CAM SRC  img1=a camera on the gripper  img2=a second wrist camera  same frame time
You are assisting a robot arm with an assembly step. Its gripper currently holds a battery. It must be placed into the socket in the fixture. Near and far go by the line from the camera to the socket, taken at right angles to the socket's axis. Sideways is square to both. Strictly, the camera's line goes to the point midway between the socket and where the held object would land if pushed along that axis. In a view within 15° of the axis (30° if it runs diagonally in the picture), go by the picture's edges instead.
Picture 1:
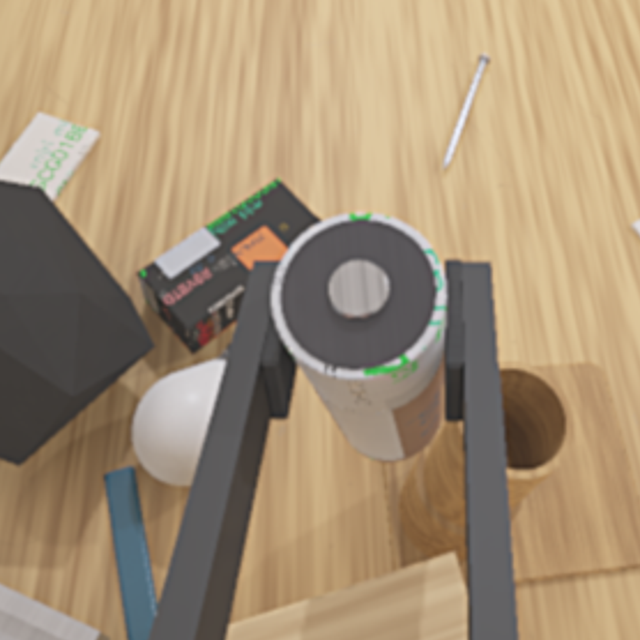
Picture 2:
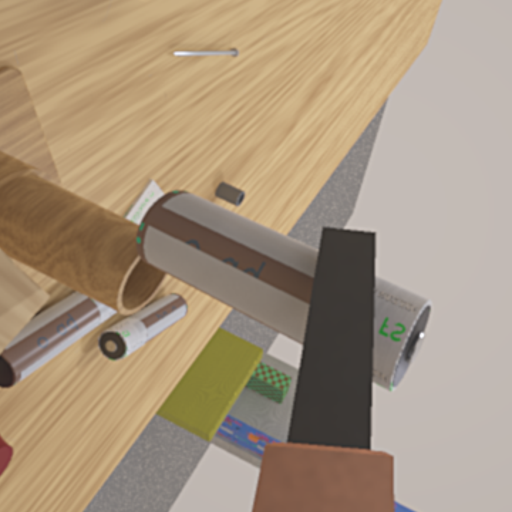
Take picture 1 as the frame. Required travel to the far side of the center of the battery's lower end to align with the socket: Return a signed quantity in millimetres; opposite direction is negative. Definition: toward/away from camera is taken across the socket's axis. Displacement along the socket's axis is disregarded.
16
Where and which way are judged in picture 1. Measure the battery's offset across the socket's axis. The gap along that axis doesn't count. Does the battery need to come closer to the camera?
No.
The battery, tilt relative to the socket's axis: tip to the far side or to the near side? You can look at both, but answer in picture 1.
Far side
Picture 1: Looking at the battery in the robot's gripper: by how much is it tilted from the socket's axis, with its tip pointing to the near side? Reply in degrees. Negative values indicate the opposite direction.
-12
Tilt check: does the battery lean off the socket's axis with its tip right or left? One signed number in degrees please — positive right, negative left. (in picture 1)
4
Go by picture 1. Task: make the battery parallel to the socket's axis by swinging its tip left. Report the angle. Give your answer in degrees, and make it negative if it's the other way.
4
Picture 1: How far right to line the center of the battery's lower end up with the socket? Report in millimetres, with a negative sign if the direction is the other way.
23
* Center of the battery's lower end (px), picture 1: (390, 406)
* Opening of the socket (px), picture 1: (516, 417)
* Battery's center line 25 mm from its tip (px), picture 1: (382, 377)
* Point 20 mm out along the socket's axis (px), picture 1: (542, 383)
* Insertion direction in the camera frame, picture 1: [-0.14, 0.57, 0.81]
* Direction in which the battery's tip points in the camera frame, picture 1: [0.03, 0.46, 0.89]
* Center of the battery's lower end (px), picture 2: (168, 227)
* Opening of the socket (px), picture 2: (147, 276)
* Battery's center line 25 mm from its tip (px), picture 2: (245, 264)
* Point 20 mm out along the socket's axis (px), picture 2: (205, 304)
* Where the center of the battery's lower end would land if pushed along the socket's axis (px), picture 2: (138, 212)
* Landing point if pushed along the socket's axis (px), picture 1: (384, 421)
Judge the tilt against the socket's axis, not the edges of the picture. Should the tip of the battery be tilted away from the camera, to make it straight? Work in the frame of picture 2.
No
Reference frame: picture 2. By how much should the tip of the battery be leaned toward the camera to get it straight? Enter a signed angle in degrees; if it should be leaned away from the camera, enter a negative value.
13°
